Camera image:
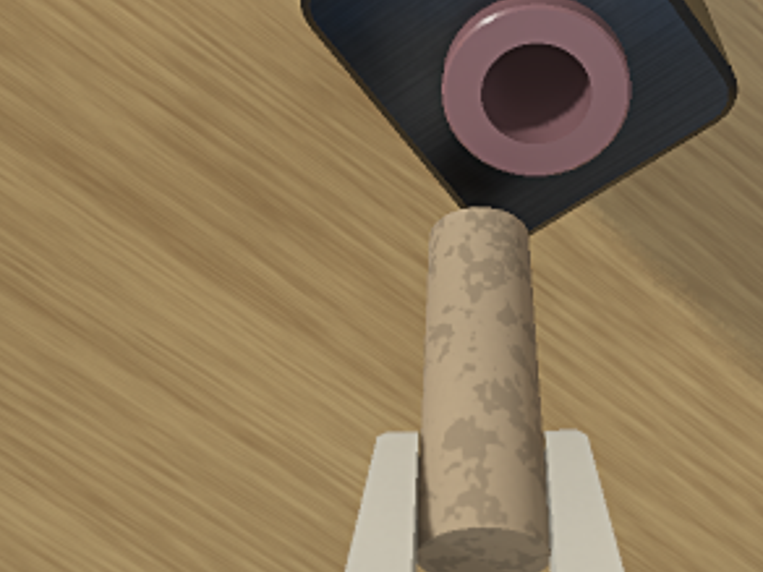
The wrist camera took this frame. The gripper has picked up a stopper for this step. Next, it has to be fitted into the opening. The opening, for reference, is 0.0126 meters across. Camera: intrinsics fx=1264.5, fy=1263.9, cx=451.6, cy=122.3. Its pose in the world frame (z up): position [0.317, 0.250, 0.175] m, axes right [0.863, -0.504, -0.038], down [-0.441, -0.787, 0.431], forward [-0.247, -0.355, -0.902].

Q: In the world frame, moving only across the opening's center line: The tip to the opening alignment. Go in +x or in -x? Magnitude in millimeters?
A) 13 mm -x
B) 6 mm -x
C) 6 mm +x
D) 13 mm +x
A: D

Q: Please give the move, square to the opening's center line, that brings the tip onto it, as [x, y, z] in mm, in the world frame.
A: [13.1, 10.0, 0.0]

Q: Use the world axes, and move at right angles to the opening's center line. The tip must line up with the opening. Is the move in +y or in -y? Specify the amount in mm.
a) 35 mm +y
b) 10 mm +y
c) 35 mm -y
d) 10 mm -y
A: b

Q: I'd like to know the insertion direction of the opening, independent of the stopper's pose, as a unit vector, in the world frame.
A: [0.00, 0.00, -1.00]

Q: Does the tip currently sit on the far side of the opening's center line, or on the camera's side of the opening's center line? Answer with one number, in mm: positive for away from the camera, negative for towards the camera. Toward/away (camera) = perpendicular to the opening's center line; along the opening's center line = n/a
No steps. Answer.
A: +15

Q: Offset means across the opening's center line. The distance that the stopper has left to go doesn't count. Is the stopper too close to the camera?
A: No.

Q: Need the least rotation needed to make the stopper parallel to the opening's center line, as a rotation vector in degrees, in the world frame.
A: [-20, 9, 0]

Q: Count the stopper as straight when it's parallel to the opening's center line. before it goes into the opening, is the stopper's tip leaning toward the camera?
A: yes

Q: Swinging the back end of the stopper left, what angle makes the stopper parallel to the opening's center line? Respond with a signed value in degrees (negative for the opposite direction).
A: +1

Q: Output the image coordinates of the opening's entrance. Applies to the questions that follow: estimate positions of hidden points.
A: (536, 94)

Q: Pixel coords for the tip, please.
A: (479, 238)

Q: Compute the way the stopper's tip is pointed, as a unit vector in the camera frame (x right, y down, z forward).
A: [0.00, -0.73, 0.68]

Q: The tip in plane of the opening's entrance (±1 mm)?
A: no

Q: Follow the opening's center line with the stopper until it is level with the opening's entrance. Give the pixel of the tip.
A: (480, 210)

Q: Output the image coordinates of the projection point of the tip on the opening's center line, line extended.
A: (537, 118)
